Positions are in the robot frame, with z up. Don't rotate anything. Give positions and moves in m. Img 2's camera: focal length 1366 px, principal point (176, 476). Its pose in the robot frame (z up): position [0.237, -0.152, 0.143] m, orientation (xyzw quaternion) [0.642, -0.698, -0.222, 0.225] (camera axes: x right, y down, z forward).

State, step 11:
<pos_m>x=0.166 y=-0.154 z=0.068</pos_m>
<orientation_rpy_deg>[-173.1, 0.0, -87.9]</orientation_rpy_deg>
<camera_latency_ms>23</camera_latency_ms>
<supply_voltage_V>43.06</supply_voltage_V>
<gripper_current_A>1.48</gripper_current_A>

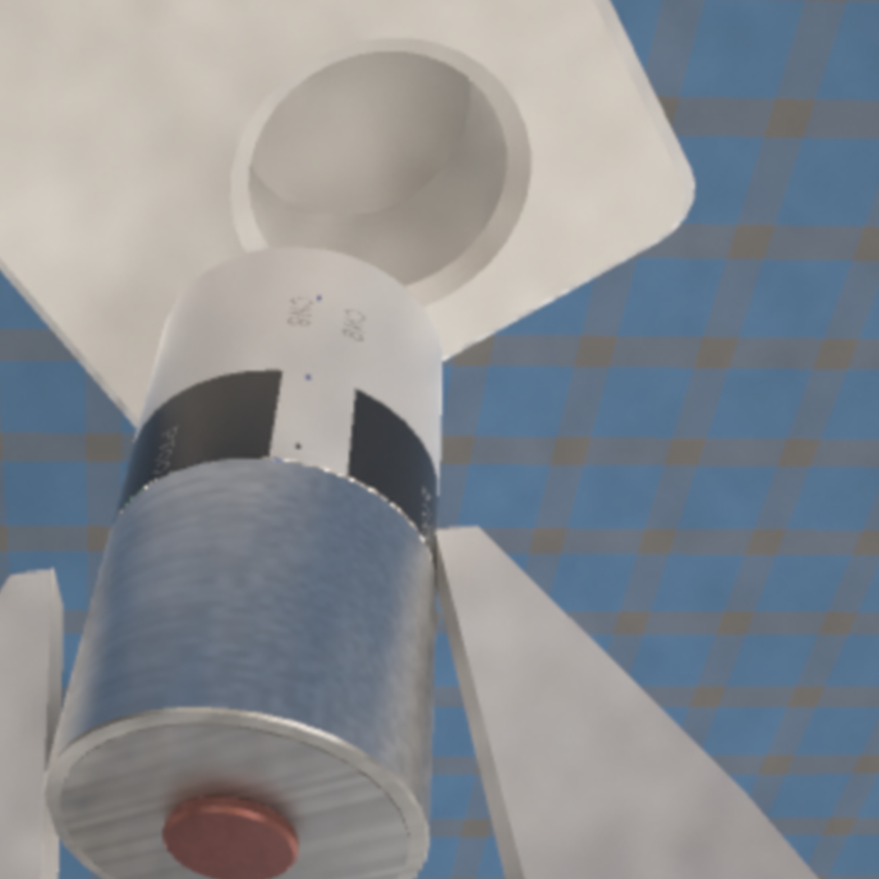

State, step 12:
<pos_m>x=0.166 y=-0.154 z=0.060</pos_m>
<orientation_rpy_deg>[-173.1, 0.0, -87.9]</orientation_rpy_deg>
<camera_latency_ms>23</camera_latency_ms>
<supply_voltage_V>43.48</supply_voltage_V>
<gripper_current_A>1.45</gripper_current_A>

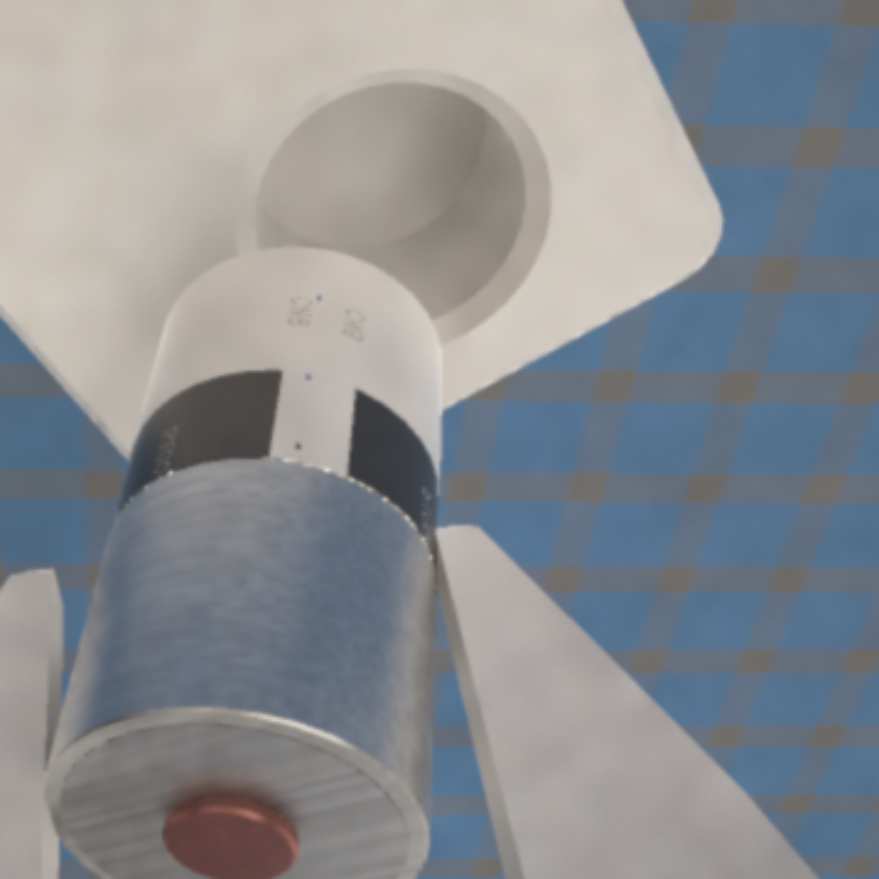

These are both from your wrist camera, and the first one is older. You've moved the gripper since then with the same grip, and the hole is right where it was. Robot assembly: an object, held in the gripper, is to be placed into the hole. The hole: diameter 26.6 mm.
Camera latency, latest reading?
23 ms
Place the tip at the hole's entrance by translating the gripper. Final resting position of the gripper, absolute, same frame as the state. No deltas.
x=0.173 y=-0.164 z=0.048
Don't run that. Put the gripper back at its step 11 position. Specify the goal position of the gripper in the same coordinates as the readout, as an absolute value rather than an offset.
x=0.166 y=-0.154 z=0.068
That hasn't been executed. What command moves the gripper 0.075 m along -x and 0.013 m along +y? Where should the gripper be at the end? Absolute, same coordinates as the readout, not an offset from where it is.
x=0.091 y=-0.141 z=0.060
